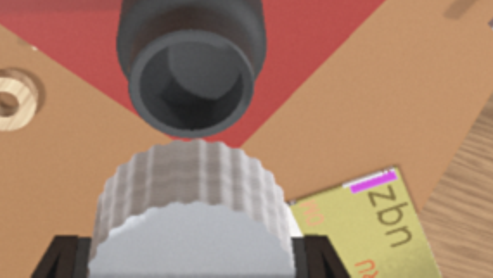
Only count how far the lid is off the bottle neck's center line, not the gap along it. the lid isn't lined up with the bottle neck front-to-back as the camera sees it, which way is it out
back, away from the camera
